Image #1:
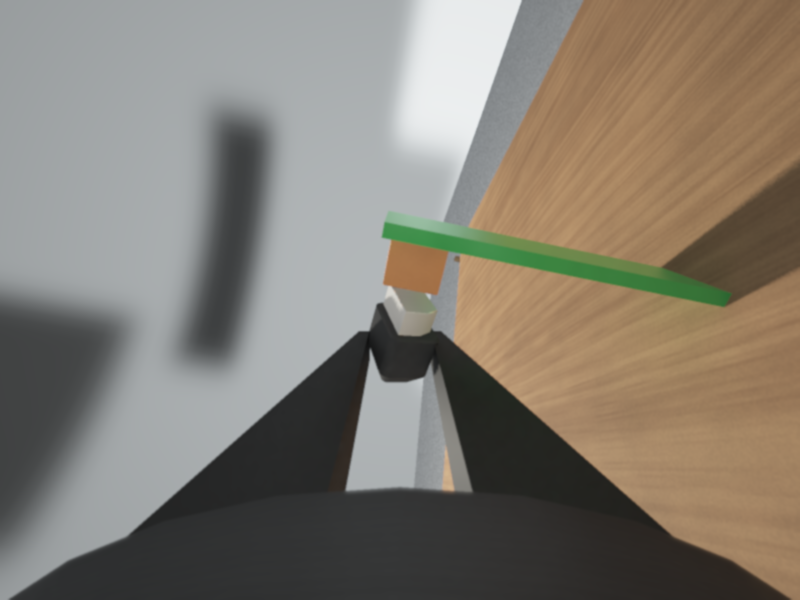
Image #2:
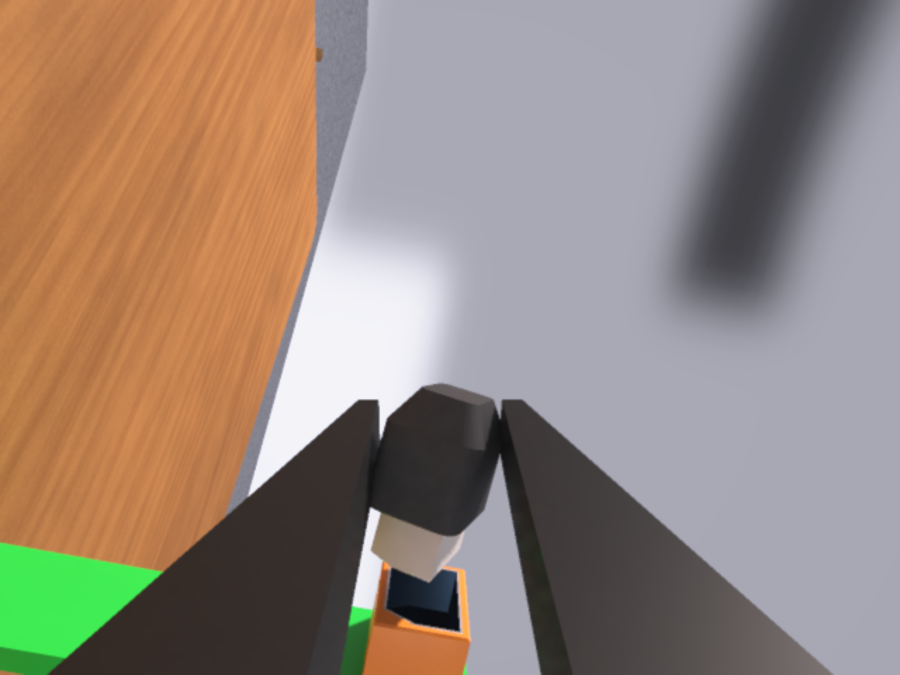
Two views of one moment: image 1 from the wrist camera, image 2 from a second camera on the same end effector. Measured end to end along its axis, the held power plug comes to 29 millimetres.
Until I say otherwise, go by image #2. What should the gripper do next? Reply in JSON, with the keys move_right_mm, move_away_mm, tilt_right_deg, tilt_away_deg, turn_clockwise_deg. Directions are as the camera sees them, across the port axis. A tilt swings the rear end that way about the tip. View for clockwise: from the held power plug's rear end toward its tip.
{"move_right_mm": 3.0, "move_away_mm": -1.2, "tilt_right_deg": -4, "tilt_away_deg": -7, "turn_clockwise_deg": -19}
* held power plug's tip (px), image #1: (414, 298)
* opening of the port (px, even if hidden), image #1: (409, 279)
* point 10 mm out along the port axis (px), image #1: (402, 308)
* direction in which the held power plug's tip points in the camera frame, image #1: [0.27, -0.86, -0.43]
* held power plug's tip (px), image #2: (414, 553)
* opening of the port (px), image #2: (423, 593)
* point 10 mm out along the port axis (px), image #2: (435, 540)
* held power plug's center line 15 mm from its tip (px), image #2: (437, 471)
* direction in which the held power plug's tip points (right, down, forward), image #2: [-0.27, 0.96, 0.07]
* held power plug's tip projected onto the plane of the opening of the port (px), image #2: (407, 585)
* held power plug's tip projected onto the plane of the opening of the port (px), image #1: (418, 279)
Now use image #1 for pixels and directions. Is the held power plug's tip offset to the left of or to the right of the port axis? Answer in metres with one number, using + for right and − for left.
0.003
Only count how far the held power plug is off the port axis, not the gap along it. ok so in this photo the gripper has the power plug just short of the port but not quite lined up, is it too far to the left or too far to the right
too far to the right
